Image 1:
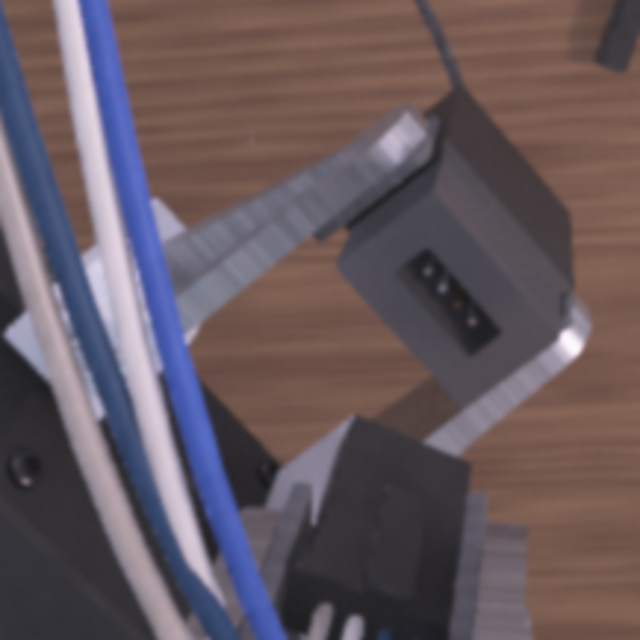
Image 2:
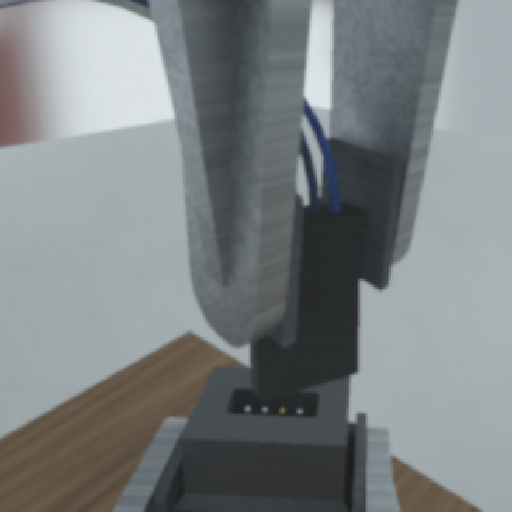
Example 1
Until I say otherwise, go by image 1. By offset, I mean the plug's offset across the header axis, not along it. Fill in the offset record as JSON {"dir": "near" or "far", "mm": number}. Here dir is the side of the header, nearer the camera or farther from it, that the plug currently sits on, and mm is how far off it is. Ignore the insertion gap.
{"dir": "far", "mm": 11.9}
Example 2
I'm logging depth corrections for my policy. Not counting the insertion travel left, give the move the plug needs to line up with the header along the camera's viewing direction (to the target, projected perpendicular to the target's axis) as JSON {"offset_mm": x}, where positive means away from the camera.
{"offset_mm": -11.9}
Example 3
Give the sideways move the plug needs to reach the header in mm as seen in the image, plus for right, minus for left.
+1.6 mm
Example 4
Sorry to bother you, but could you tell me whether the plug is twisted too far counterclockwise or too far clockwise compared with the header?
Counterclockwise
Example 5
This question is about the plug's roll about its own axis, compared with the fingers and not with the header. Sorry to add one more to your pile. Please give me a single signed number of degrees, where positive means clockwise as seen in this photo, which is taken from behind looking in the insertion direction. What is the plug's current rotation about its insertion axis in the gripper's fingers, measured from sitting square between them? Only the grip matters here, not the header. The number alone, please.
22
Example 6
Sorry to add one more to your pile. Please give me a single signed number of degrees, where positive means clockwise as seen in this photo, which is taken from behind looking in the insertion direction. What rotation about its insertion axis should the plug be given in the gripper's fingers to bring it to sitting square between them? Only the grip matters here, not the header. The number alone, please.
-22
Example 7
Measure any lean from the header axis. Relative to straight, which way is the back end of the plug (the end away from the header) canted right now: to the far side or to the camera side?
Camera side
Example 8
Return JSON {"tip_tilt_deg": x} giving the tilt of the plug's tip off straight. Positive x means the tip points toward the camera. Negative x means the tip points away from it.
{"tip_tilt_deg": -4}
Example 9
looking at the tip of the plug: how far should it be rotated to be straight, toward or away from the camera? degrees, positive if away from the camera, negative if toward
-4°
